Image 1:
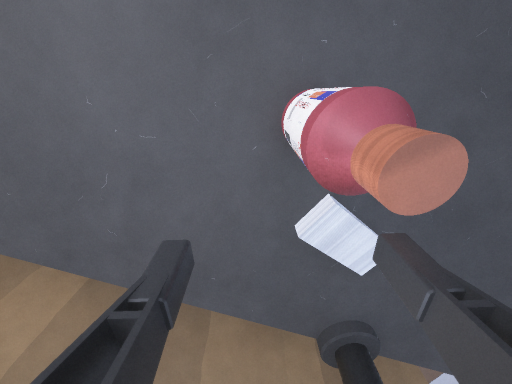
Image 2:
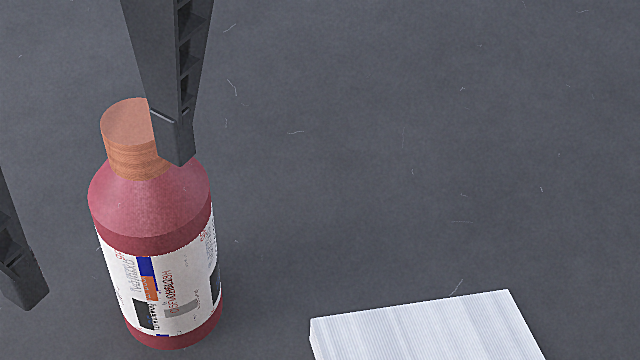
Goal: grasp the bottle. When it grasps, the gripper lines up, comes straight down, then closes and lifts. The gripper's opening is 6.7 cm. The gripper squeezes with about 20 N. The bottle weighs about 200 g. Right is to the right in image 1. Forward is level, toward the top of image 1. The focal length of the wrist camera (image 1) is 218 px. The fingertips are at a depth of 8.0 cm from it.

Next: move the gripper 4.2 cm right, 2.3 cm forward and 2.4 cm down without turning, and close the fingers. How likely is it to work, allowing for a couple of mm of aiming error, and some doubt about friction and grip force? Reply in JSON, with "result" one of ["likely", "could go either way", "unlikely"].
{"result": "likely"}

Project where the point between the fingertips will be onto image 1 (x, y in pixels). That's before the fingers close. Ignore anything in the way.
(377, 169)

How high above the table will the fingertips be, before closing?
12.2 cm
